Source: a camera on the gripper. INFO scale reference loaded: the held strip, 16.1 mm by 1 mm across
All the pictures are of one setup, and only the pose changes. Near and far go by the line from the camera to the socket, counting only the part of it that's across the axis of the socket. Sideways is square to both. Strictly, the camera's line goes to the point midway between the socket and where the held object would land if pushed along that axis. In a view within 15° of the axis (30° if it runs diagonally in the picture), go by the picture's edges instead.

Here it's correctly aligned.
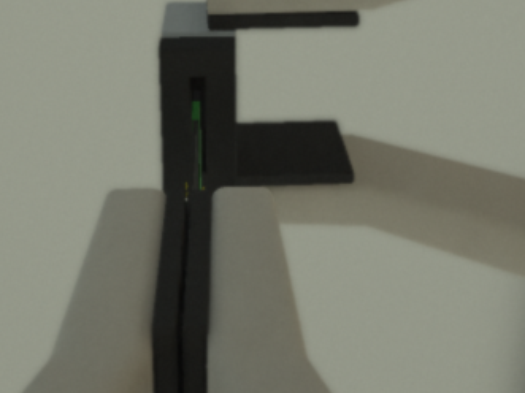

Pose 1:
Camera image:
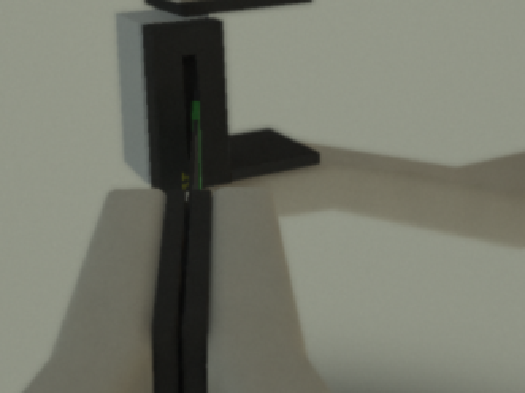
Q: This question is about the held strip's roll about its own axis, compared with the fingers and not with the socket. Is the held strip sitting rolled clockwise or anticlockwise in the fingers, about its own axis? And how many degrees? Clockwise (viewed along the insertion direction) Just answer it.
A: 0°

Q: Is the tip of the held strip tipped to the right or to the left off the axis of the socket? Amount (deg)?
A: Right, 21°

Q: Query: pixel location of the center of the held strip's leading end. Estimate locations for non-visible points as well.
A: (197, 135)

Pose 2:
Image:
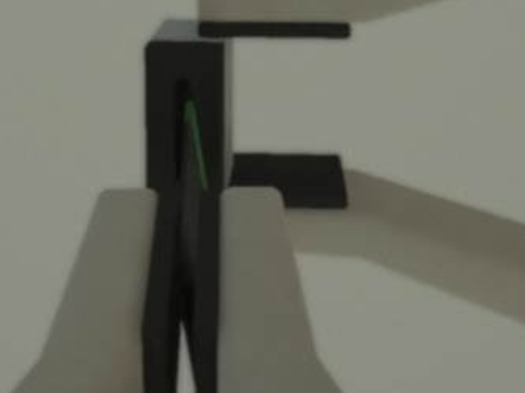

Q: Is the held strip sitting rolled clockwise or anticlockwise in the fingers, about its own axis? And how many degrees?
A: Anticlockwise, 8°

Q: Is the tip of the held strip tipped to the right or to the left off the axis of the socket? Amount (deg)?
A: Left, 8°

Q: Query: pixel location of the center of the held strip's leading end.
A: (197, 135)

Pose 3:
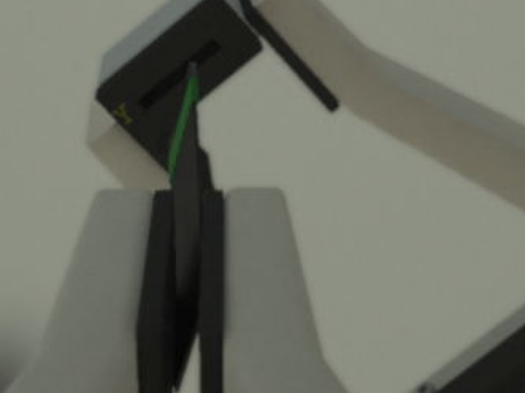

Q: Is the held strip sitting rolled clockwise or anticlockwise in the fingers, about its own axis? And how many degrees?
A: Clockwise, 14°

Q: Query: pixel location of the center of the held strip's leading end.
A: (182, 102)

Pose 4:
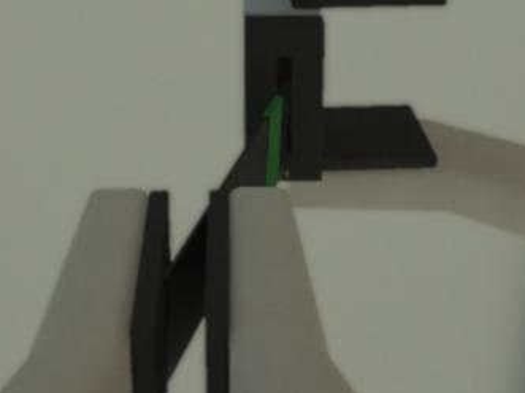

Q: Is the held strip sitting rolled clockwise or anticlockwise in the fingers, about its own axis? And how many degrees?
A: Clockwise, 2°

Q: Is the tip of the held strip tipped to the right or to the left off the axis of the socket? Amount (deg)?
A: Right, 21°

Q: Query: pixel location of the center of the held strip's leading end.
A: (284, 127)
